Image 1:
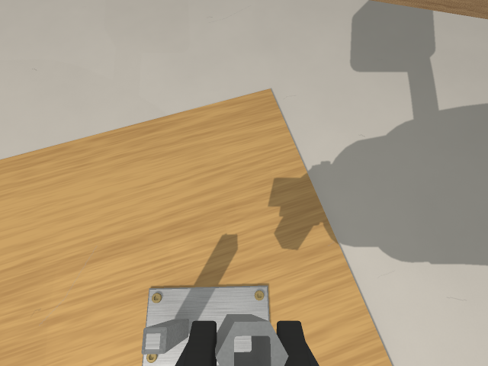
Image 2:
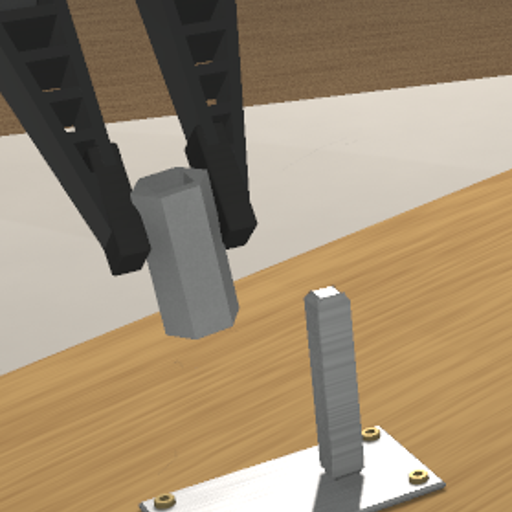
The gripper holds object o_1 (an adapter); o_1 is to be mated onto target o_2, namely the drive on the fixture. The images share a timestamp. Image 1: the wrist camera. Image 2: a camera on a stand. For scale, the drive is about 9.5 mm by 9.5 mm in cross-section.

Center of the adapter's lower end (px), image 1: (238, 337)
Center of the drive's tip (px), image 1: (152, 341)
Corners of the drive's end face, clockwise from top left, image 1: (144, 330), (163, 330), (162, 352), (142, 352)
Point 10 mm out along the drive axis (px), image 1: (144, 345)
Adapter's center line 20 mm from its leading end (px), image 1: (244, 345)
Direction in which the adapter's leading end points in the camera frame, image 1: [-0.11, 0.36, 0.92]
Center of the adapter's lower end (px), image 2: (203, 322)
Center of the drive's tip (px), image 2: (326, 292)
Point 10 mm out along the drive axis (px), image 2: (323, 257)
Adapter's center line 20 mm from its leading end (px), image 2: (186, 252)
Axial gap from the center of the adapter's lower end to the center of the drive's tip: 1 mm
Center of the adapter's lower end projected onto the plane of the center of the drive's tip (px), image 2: (203, 326)
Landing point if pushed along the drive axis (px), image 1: (238, 337)
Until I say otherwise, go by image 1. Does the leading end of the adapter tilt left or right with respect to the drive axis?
Left
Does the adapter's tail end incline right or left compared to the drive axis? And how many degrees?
6 degrees right
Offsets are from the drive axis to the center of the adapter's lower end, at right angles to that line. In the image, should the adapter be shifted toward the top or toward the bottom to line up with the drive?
Toward the bottom
